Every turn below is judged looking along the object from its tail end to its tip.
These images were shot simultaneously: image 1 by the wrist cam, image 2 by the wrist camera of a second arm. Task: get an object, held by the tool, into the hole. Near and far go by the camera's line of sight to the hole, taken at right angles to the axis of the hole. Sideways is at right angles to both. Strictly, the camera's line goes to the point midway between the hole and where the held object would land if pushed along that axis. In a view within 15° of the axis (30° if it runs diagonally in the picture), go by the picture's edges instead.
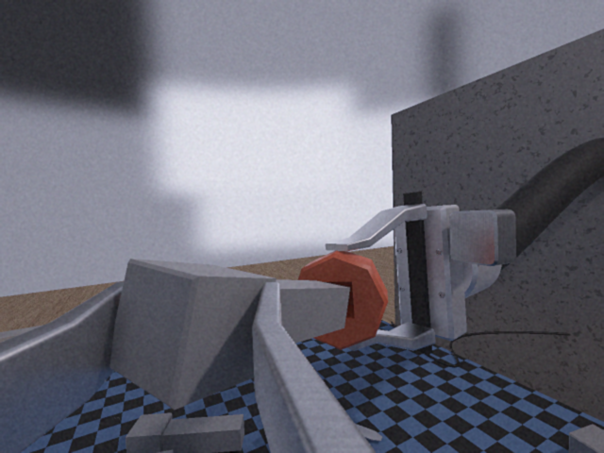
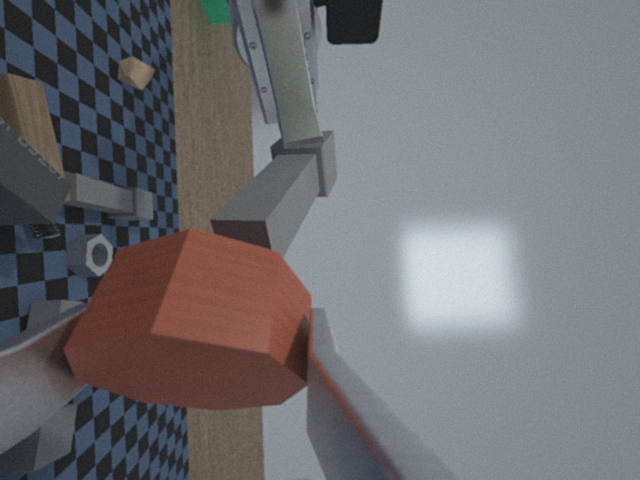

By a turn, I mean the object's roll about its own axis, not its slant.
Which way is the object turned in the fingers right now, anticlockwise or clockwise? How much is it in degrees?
Clockwise, 10 degrees
